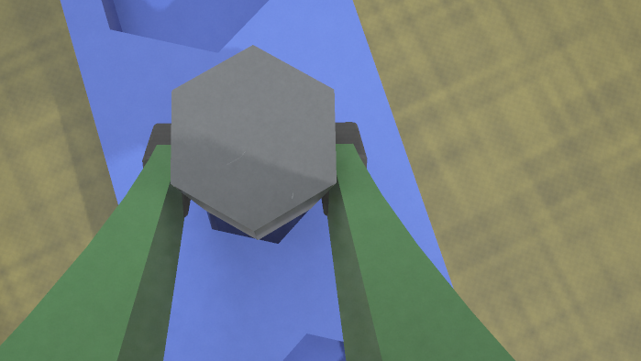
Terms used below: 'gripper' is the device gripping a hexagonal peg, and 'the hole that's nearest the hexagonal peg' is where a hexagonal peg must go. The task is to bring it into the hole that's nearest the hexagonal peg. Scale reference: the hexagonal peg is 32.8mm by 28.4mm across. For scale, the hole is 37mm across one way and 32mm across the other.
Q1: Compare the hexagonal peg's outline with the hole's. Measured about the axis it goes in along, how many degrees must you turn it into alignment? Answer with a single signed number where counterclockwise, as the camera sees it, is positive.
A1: +17 degrees
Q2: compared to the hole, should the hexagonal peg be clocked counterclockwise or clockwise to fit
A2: counterclockwise
